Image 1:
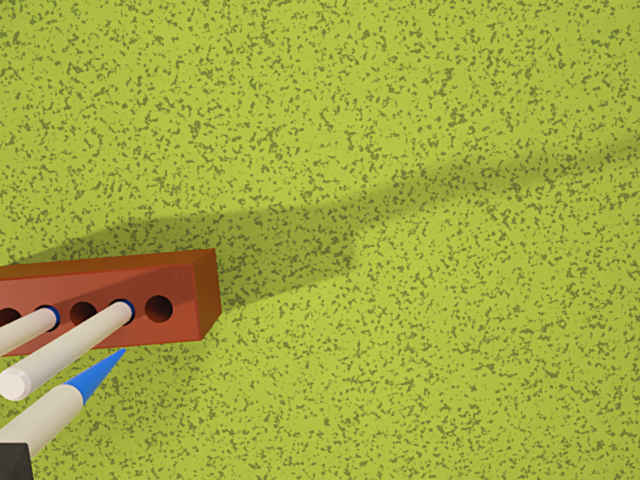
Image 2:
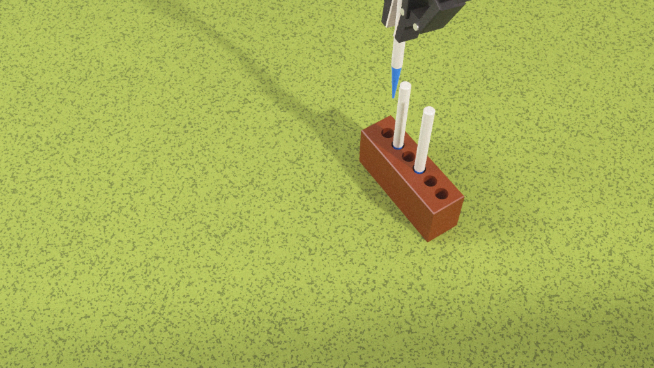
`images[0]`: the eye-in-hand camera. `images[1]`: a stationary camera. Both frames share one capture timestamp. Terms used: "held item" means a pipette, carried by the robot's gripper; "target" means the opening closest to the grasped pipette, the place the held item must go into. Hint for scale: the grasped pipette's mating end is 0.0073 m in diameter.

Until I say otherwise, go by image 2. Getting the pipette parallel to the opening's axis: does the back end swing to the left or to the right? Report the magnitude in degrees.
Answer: 0°
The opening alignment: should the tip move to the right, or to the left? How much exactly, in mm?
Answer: 1.3 mm left
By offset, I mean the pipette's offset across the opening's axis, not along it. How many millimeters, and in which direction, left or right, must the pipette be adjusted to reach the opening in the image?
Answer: 1.3 mm, left
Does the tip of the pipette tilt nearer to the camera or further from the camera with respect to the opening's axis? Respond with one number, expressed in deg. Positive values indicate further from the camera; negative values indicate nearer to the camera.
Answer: 0
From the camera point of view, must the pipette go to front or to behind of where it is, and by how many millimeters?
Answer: To front, 2.6 mm
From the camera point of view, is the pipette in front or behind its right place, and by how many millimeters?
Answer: Behind, 2.6 mm
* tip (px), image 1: (123,350)
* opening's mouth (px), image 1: (158,309)
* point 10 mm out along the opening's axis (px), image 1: (150,316)
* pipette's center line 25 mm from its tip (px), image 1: (85,384)
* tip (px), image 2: (393,97)
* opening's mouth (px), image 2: (387,132)
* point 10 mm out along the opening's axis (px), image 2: (388,124)
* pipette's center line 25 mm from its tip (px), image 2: (395,74)
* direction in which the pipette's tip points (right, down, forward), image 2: [0.00, 0.56, 0.83]
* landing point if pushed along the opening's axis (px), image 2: (389,130)
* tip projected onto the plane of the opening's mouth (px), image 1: (162,316)
